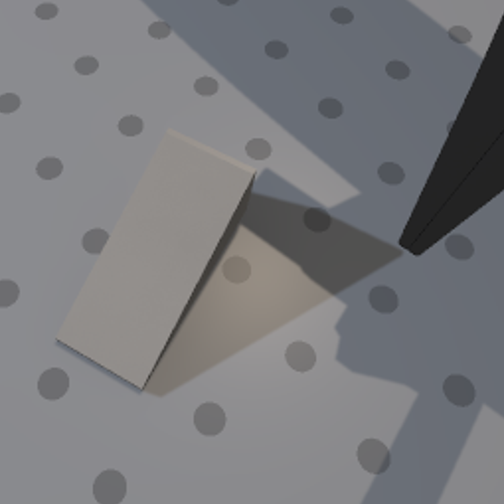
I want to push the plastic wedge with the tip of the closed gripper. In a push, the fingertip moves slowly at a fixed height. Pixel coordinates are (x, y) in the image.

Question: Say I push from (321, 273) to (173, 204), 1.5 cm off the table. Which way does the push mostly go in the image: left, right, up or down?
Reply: left

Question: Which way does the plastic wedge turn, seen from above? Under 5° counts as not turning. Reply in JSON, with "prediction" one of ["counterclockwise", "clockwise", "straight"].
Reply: {"prediction": "counterclockwise"}
